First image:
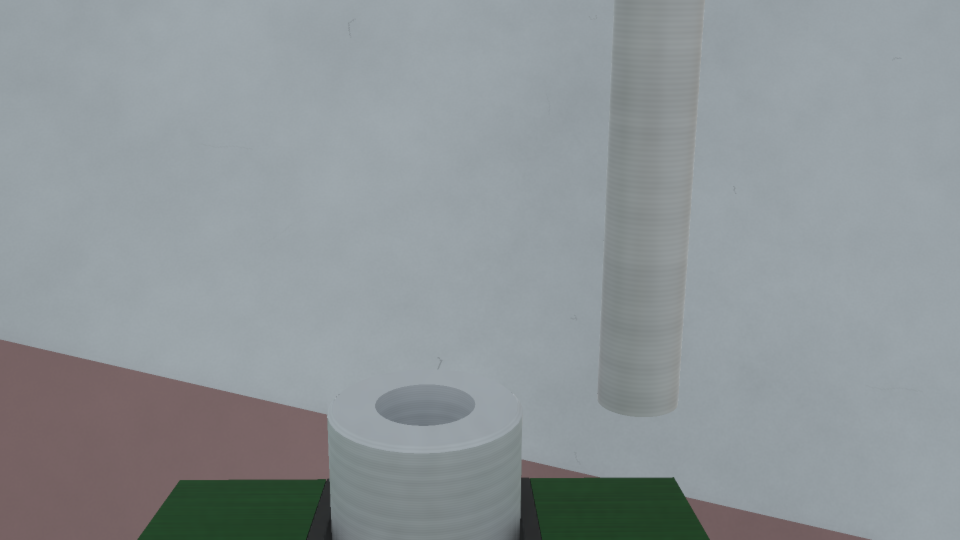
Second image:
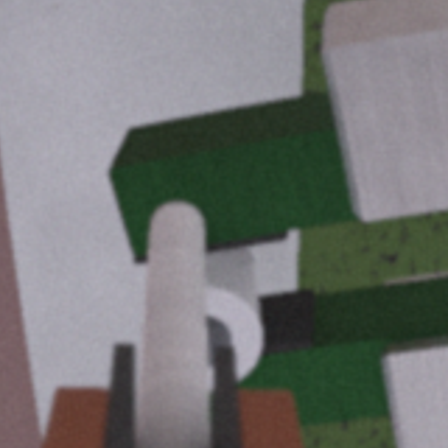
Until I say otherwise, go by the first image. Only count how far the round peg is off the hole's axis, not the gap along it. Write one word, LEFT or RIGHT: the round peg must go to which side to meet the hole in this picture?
LEFT
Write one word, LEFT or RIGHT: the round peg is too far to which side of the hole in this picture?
RIGHT
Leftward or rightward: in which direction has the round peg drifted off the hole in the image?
Rightward
